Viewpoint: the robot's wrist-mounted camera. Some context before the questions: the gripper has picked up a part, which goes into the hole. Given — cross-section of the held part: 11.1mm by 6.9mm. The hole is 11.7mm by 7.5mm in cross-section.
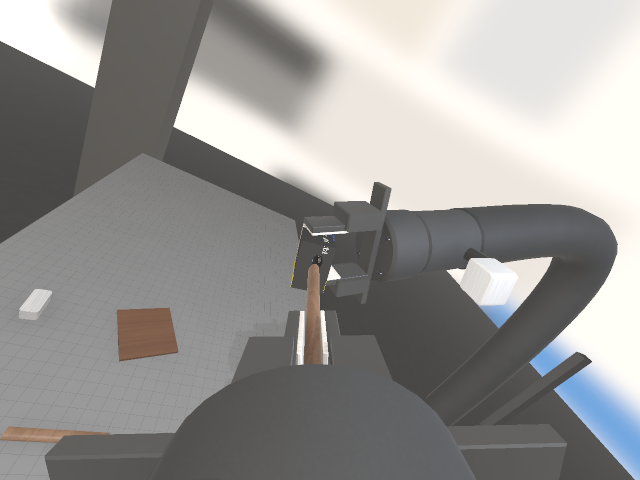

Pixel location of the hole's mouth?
[316, 262]
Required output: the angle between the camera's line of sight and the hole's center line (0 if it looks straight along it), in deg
28°
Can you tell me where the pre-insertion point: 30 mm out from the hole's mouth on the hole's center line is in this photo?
[317, 284]
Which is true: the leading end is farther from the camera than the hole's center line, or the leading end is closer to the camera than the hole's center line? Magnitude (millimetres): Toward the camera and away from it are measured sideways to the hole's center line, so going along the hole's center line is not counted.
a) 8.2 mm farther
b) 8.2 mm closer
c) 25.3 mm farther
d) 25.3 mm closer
b
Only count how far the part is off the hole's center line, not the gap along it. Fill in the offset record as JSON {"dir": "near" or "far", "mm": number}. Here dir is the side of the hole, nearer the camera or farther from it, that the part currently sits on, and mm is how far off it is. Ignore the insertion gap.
{"dir": "near", "mm": 8.2}
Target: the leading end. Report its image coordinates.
[313, 271]
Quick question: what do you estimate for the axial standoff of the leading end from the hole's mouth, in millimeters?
27.8 mm
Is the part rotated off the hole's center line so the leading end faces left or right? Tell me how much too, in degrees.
0°
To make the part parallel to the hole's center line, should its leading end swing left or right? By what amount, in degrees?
0°
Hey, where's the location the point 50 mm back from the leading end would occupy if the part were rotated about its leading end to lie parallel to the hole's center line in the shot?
[312, 323]
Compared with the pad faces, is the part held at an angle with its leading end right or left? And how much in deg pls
right, 1°
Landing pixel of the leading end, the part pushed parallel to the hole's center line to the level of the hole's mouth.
[313, 252]
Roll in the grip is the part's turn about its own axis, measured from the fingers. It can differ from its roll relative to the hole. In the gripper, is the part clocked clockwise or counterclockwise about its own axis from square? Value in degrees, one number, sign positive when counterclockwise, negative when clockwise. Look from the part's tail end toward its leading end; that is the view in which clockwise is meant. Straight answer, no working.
-11
